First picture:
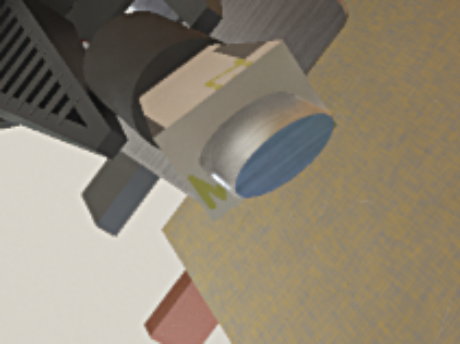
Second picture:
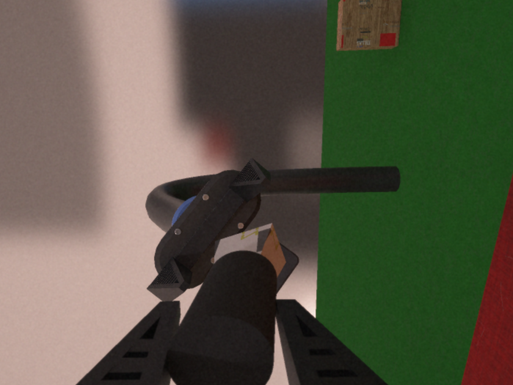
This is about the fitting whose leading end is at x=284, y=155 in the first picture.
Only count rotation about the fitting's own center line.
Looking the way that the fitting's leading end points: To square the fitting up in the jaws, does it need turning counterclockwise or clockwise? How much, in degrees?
19° clockwise
